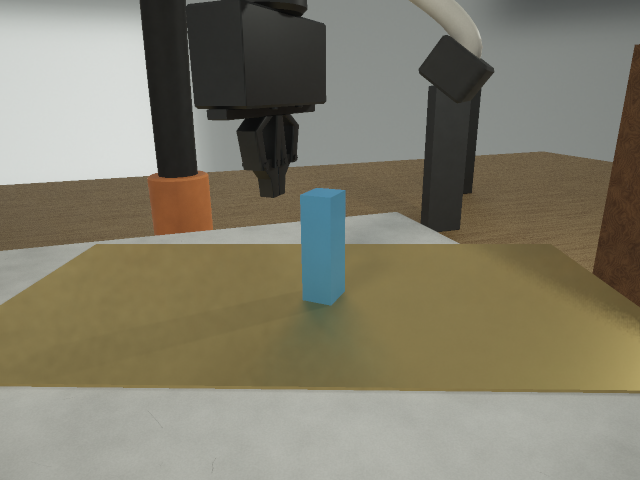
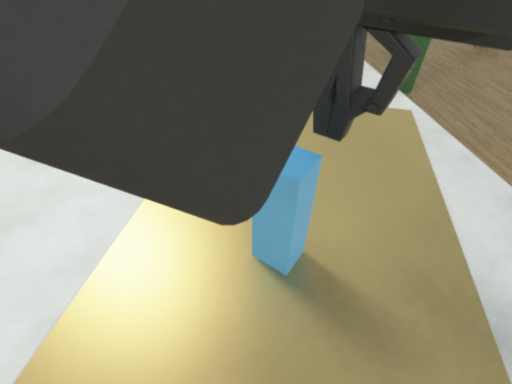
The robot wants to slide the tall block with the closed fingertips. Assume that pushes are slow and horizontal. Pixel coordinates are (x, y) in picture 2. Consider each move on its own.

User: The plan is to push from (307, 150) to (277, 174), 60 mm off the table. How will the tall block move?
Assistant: It starts to tip over.

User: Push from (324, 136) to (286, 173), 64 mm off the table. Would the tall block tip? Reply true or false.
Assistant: true
